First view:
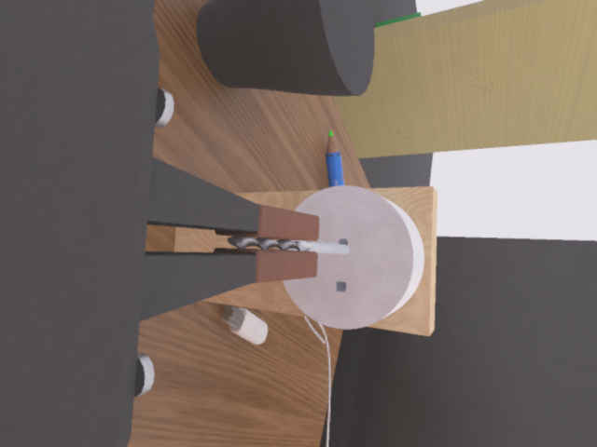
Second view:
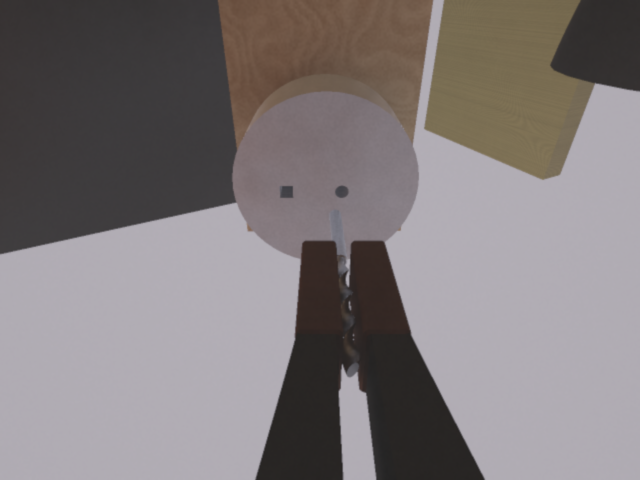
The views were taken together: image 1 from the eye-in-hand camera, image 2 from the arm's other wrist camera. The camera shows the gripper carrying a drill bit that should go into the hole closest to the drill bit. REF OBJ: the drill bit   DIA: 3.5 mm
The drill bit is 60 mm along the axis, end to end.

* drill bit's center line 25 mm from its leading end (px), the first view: x=310, y=247
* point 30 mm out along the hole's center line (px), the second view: x=348, y=247

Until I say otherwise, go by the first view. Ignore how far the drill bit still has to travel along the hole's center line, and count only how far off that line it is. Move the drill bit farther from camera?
Yes

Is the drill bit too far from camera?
No
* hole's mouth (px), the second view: x=341, y=191
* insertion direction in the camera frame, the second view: [0.00, -0.56, 0.83]

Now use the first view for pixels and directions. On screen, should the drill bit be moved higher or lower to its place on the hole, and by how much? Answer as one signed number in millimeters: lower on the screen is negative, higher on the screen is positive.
+2 mm
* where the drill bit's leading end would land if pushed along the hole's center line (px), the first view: x=352, y=249

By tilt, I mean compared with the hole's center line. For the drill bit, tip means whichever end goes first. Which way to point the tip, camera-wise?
Away from the camera.
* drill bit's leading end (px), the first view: x=345, y=249
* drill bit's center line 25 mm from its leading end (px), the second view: x=340, y=257
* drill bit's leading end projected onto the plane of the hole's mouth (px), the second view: x=334, y=203

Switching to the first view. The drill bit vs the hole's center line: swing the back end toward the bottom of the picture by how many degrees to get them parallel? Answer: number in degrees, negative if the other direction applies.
0

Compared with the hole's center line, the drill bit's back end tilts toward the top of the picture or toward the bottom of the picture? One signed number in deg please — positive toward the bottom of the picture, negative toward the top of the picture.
0
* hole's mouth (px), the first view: x=342, y=243
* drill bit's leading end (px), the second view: x=335, y=214
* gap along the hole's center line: 7 mm

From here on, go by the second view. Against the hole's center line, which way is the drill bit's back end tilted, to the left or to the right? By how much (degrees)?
1° right
